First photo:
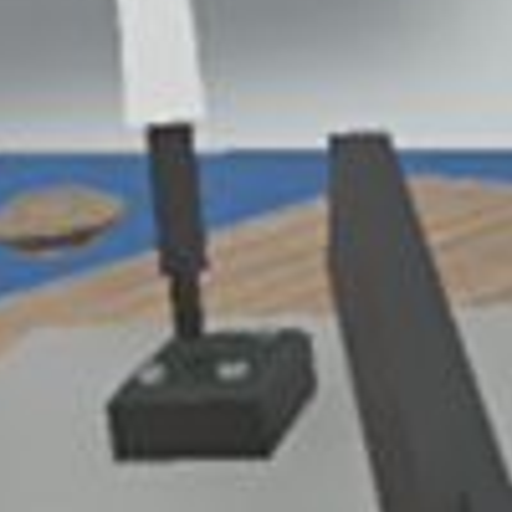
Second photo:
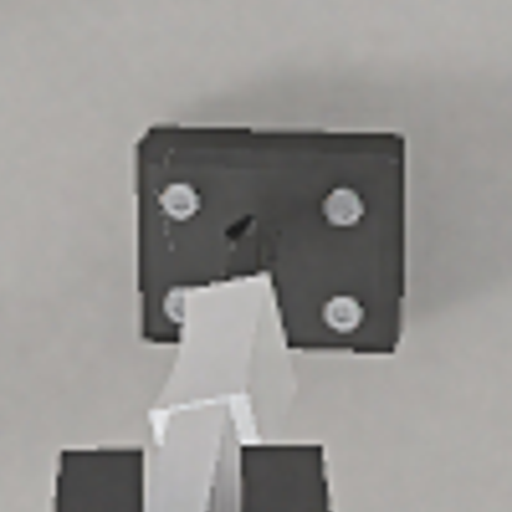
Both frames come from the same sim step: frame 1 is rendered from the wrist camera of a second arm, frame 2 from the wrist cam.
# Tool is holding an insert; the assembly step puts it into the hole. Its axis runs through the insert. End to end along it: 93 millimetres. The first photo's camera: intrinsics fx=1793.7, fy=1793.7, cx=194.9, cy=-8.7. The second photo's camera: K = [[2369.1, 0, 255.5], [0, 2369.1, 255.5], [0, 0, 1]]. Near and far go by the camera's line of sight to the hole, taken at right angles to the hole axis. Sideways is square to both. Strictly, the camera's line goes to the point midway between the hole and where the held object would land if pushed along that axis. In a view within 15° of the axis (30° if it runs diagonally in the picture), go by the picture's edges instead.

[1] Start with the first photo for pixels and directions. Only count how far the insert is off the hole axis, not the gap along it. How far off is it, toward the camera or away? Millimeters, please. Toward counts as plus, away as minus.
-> -2 mm
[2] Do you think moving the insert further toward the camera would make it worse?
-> No
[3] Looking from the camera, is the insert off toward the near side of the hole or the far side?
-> Far side
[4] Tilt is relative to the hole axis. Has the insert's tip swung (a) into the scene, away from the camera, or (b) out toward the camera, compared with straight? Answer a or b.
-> b
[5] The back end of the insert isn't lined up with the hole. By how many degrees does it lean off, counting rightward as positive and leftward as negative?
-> +2°
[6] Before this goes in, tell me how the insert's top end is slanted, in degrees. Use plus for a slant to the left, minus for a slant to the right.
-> -2°
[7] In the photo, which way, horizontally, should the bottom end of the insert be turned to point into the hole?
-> Right
